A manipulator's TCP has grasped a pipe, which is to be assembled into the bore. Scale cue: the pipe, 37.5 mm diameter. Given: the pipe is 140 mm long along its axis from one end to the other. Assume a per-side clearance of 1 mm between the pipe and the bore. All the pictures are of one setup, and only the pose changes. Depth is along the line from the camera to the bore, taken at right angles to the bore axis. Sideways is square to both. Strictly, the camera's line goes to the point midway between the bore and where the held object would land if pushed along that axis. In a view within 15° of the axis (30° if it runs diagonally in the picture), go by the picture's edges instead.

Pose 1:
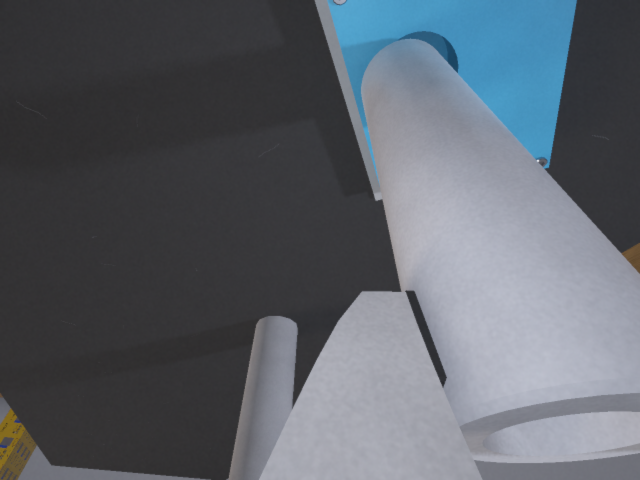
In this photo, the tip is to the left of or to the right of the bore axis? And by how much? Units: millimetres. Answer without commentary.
6 mm left
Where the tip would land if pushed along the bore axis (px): (400, 82)
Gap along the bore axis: 6 mm

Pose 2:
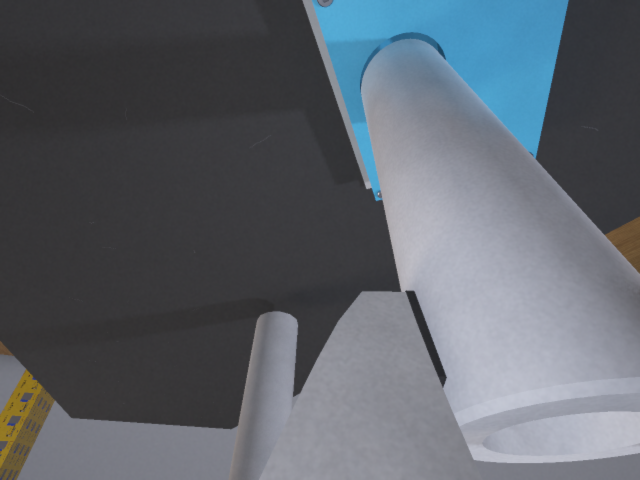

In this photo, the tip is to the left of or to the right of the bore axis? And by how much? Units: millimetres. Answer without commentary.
1 mm left
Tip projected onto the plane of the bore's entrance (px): (400, 81)
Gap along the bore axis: 5 mm

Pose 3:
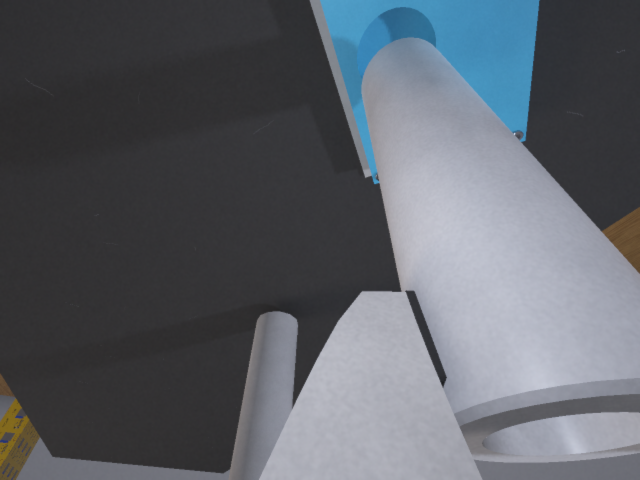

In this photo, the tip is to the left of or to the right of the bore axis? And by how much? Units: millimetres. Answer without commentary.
3 mm left

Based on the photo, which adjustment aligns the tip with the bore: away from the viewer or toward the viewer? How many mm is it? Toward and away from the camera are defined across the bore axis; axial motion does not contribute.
4 mm toward
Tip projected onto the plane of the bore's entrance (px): (393, 66)
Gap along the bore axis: 28 mm

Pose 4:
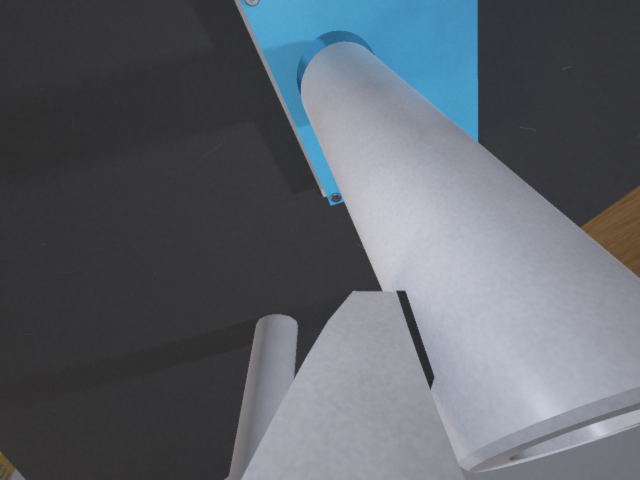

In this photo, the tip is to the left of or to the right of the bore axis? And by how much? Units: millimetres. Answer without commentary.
1 mm right

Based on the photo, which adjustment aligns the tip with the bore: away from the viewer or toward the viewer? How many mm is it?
0 mm
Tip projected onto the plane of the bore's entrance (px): (338, 78)
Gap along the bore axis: 15 mm

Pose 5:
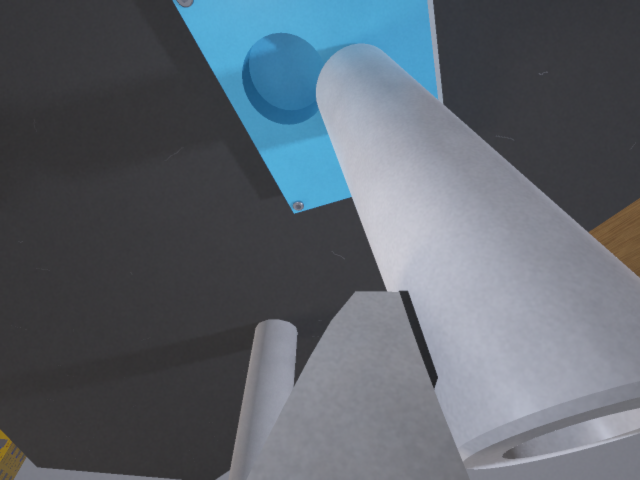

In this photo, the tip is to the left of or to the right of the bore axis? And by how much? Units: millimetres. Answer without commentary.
33 mm right

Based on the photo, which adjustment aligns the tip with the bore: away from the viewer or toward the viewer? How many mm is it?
1 mm toward
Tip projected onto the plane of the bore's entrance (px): (355, 88)
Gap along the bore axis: 3 mm

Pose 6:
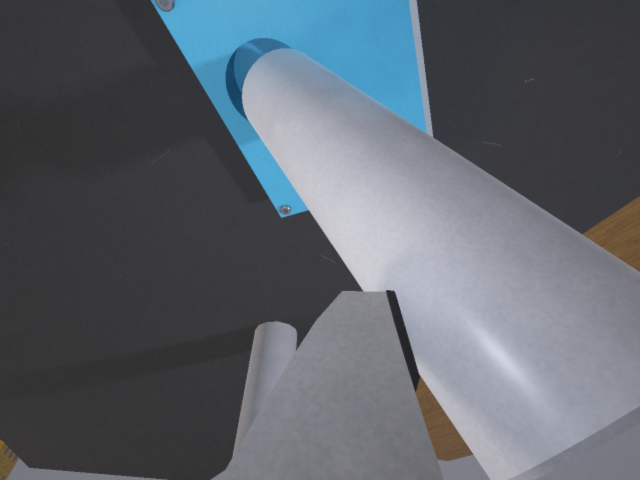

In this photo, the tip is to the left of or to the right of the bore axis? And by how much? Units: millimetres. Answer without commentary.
8 mm right
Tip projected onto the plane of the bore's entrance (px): (287, 89)
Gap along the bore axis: 10 mm

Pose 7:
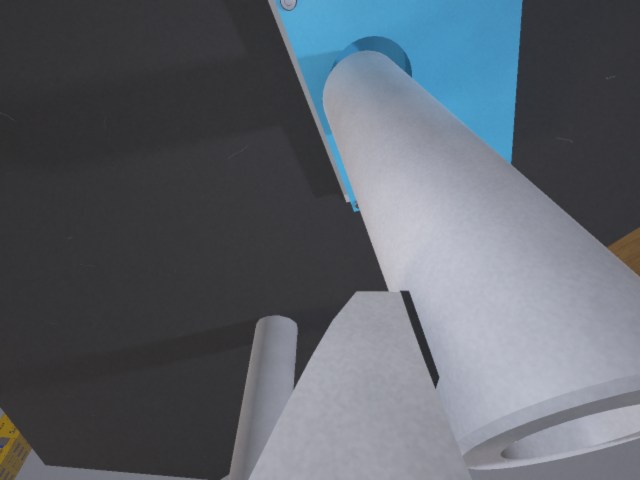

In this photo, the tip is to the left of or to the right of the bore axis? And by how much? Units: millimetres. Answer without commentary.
4 mm left

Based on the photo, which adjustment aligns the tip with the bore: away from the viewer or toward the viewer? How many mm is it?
1 mm toward
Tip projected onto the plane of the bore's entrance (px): (361, 90)
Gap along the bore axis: 8 mm

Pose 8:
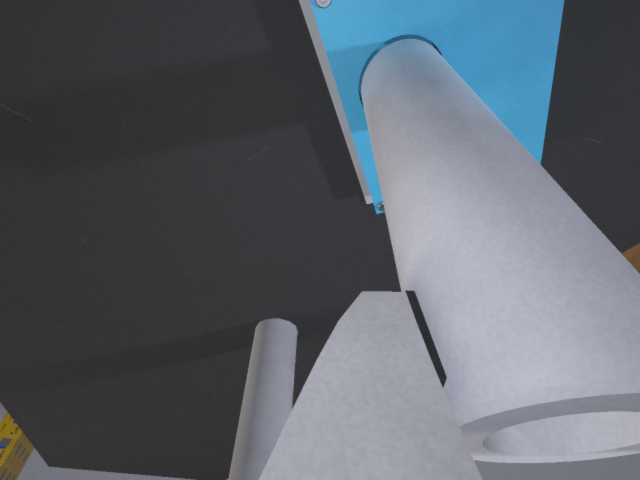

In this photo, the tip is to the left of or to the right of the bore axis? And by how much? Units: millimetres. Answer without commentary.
0 mm

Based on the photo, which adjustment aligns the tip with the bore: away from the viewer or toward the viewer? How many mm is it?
0 mm
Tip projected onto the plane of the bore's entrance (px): (401, 84)
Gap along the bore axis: 3 mm
